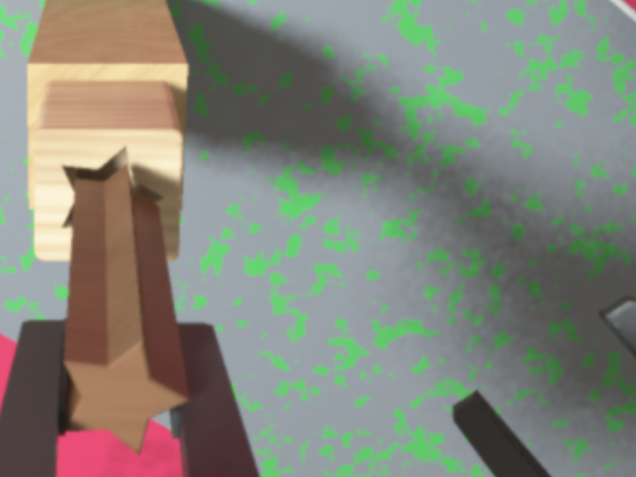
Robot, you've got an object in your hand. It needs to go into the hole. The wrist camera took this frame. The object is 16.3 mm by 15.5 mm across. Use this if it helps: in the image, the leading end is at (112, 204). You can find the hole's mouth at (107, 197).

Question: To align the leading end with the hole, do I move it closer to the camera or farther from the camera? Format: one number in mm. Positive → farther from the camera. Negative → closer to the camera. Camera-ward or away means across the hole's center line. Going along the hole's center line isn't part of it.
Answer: -0.6

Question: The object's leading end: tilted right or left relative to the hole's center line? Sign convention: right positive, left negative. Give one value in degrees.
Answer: -0.1

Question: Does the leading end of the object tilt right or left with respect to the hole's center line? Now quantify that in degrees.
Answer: Left, 0.1 degrees

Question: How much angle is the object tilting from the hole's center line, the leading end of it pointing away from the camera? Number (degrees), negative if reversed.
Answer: 0.0

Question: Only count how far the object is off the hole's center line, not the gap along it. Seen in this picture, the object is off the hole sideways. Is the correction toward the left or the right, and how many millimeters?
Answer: Toward the left, 0.9 mm

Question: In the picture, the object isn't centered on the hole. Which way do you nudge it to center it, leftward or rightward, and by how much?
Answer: Leftward, 0.9 mm

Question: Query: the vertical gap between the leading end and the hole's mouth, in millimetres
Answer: 2.4 mm

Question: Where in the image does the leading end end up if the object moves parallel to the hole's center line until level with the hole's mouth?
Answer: (112, 200)
